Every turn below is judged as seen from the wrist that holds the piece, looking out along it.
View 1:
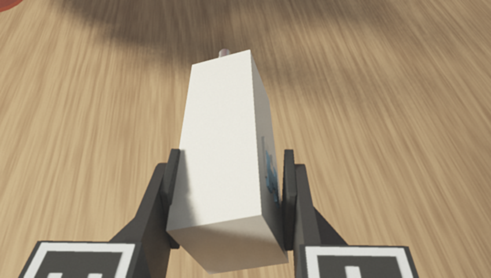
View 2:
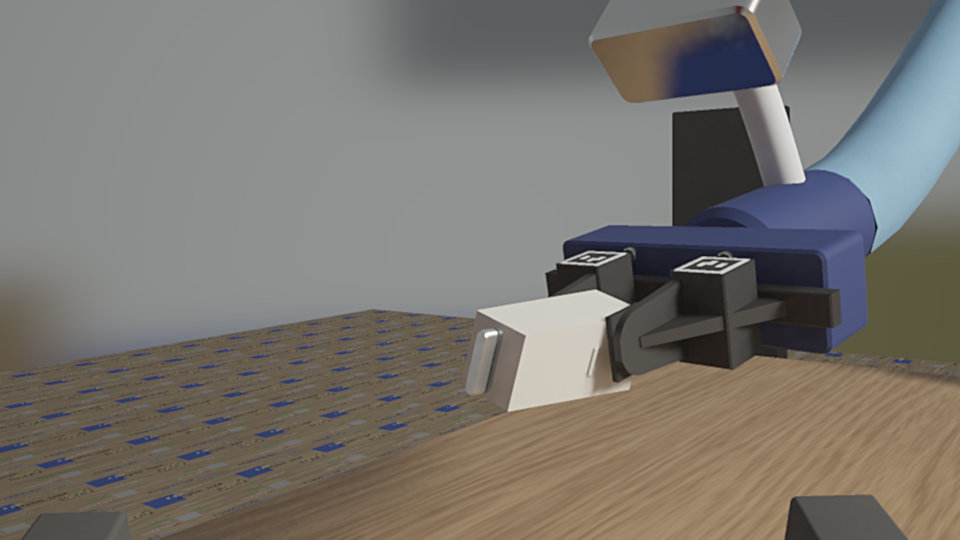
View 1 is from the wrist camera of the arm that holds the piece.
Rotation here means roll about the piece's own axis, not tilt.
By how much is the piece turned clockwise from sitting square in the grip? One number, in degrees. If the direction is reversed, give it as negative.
-16.1
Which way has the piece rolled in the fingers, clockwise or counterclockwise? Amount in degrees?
16.1 degrees counterclockwise
